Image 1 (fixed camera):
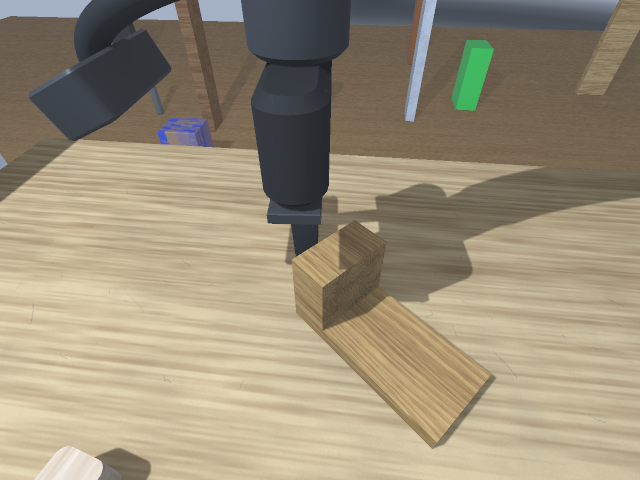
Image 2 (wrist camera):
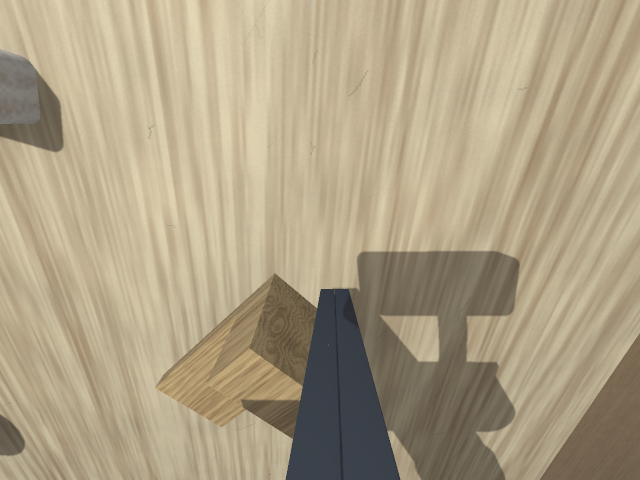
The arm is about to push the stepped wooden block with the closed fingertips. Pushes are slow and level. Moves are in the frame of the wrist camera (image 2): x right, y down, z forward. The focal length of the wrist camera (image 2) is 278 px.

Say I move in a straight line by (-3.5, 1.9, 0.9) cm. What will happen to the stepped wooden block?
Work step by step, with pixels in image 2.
The push goes from (334, 299) to (270, 330).
In image 2, it goes mostly left.
The center of mass is at (263, 358). Projected to the push's height, it's at (264, 353).
The push's line passes above the center of mass.
Pushing left, above the center of mass, turns it counterclockwise.
Answer: It slides, and turns counterclockwise by about 15° (seen from above).
